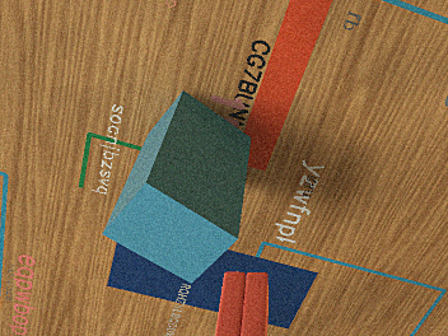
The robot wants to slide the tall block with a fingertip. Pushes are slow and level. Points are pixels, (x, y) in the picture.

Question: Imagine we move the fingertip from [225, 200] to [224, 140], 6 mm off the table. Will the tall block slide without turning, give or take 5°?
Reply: No
